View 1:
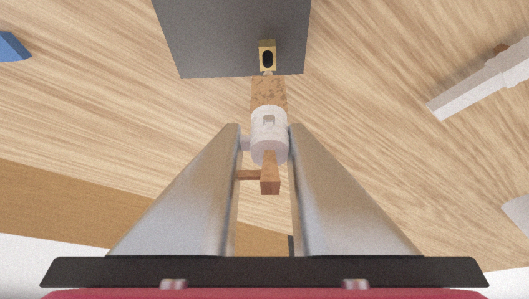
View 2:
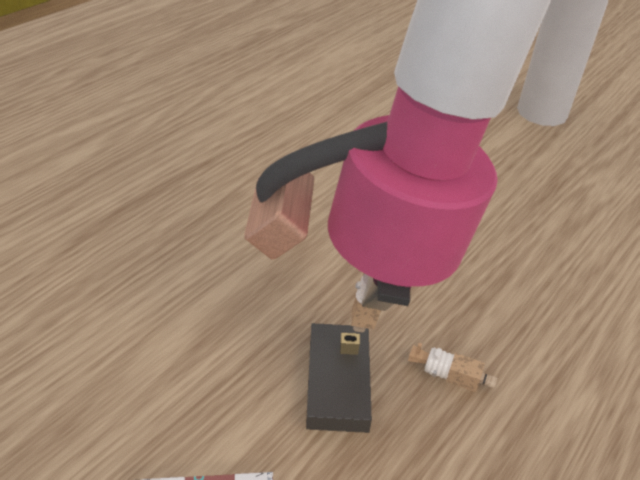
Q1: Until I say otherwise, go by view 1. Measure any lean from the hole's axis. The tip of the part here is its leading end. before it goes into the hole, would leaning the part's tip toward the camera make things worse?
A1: yes
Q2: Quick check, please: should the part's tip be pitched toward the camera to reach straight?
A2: No
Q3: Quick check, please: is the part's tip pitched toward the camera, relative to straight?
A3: Yes
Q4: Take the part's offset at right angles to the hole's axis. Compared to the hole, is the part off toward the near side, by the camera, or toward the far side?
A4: Toward the far side, 5.0 mm.
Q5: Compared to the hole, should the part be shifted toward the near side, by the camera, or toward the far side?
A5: Toward the near side, 5.0 mm.
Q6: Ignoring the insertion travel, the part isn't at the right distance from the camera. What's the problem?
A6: It's too far from the camera.
